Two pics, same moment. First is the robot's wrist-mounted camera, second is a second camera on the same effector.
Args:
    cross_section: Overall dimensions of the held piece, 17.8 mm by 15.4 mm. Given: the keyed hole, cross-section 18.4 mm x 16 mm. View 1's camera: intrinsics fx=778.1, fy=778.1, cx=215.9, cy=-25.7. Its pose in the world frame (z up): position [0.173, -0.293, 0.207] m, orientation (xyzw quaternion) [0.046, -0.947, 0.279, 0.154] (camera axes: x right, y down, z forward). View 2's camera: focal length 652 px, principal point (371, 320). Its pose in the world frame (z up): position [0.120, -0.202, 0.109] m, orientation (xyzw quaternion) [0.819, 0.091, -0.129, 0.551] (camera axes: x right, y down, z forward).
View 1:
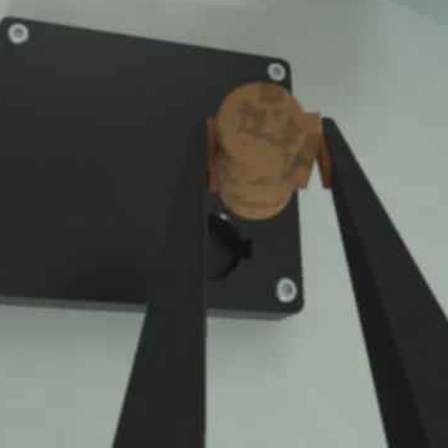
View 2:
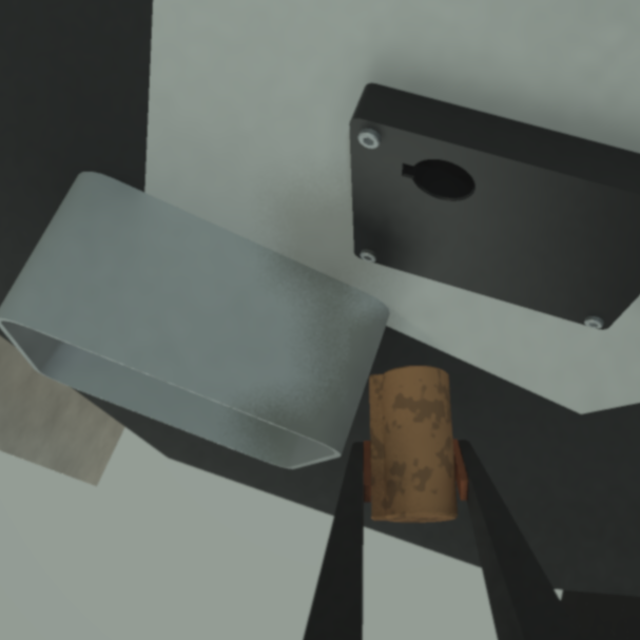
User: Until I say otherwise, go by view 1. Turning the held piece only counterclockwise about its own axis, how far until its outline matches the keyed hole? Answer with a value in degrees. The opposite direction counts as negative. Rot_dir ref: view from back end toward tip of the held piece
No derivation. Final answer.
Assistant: -1.0
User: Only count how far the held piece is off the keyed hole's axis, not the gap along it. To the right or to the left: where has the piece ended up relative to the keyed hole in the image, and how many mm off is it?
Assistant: To the left, 8.1 mm
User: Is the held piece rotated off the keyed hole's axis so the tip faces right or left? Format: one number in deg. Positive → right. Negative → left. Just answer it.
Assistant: 19.2
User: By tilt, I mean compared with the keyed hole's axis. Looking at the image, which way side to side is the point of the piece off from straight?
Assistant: Right
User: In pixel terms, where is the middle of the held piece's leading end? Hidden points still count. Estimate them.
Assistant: (255, 181)
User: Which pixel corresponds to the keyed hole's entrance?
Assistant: (211, 244)
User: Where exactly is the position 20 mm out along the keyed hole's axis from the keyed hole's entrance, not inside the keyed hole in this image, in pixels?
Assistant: (238, 224)
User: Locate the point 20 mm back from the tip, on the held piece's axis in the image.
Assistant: (258, 146)
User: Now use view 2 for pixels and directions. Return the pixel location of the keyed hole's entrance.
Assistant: (442, 180)
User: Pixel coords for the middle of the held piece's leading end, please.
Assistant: (414, 375)
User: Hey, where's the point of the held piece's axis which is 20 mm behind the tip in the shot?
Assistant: (418, 465)
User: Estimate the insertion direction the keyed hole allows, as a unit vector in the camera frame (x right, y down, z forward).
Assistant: [0.31, -0.88, 0.36]
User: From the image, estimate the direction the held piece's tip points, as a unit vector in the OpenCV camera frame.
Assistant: [-0.02, -0.92, 0.38]
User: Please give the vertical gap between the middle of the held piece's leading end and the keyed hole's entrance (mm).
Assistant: 52.4
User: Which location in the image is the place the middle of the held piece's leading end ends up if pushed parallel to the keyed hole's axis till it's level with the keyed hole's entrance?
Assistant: (473, 188)
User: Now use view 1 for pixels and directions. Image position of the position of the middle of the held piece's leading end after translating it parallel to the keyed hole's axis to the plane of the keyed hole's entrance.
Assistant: (181, 243)
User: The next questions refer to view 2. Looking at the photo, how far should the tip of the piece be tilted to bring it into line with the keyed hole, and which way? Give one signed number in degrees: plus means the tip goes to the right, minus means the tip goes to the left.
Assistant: 19.1°
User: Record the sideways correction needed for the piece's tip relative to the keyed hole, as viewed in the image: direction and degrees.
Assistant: Right, 19.1°
